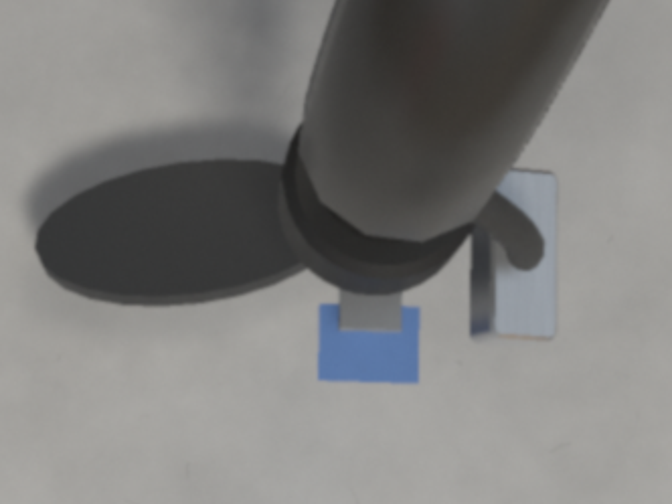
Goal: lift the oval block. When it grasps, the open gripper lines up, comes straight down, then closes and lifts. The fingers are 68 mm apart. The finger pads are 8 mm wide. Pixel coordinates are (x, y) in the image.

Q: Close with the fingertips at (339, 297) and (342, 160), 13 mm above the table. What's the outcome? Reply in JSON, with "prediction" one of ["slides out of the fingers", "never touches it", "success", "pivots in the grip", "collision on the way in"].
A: {"prediction": "slides out of the fingers"}
